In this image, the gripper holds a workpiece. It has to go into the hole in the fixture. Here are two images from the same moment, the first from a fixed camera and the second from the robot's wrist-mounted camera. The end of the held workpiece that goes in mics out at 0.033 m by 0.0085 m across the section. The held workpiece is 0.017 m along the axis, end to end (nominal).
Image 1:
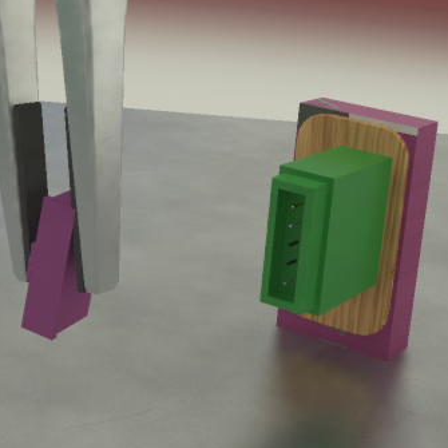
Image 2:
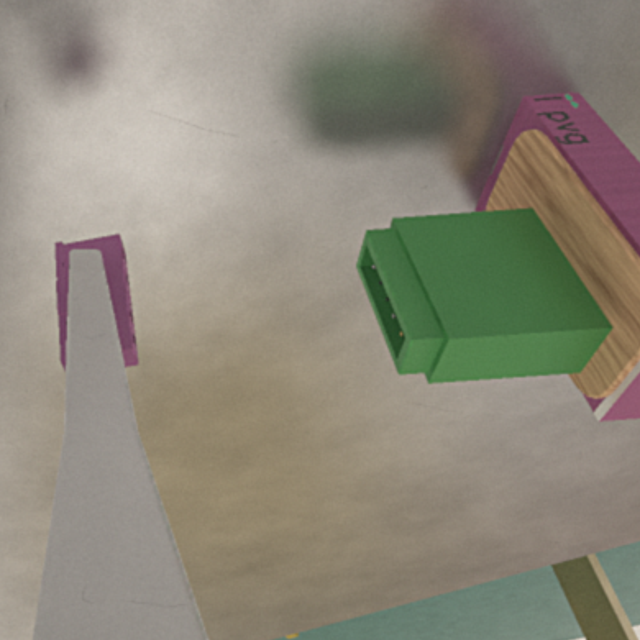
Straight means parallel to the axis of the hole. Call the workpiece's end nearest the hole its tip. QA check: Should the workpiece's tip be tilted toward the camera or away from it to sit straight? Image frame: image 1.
The tip should be tilted 7.7° toward the camera.

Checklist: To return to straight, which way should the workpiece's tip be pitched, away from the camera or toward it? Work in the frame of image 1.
The tip should be pitched 7.7° toward the camera.

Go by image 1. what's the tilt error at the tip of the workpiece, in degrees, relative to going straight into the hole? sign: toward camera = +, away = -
-7.7°

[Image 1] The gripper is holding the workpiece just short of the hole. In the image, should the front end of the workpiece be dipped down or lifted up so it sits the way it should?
down

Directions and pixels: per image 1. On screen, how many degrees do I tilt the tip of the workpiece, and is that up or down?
4.8°, down

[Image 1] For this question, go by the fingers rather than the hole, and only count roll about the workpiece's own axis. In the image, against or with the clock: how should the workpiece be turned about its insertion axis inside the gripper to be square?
against the clock

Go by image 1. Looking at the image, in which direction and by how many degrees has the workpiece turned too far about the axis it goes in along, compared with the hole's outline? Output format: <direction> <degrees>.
clockwise 8.0

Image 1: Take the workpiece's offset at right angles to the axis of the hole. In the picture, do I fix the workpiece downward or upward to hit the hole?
Fix it downward in the picture.

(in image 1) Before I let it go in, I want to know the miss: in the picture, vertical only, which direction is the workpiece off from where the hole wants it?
Up

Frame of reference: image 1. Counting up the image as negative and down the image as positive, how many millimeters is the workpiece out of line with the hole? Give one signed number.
-19 mm

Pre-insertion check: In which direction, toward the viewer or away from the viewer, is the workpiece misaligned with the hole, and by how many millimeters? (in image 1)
Away from the viewer, 12 mm

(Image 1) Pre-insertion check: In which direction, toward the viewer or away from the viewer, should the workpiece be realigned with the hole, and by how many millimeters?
Toward the viewer, 12 mm

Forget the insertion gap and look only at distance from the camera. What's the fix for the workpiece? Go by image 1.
Move it toward the camera.
